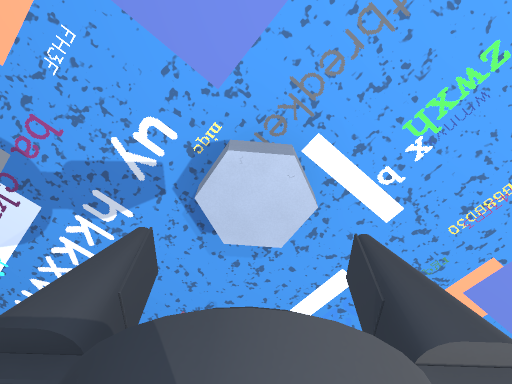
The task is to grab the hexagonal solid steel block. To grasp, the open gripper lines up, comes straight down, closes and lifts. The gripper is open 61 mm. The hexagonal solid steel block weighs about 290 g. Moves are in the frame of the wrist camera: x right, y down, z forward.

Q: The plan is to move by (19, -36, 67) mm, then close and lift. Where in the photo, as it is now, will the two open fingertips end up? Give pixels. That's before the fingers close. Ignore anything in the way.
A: (231, 157) and (352, 161)

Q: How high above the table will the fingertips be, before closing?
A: 4 mm

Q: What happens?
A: A finger hits the hexagonal solid steel block on the way in.

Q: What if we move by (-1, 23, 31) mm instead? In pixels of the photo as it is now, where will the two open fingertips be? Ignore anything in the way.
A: (175, 295) and (327, 300)

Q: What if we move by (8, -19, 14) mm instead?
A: (189, 189) and (361, 194)
